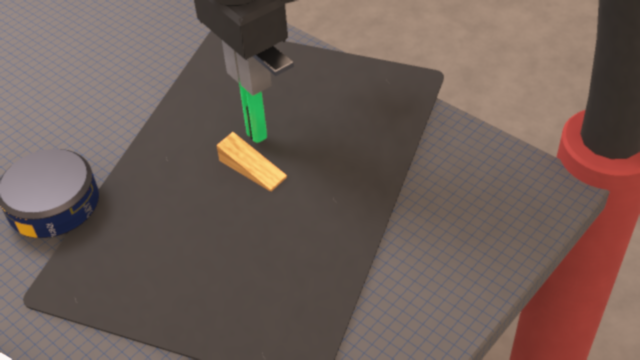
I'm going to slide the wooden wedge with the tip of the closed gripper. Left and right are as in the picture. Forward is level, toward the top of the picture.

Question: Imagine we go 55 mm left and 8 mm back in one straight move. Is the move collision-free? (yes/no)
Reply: no
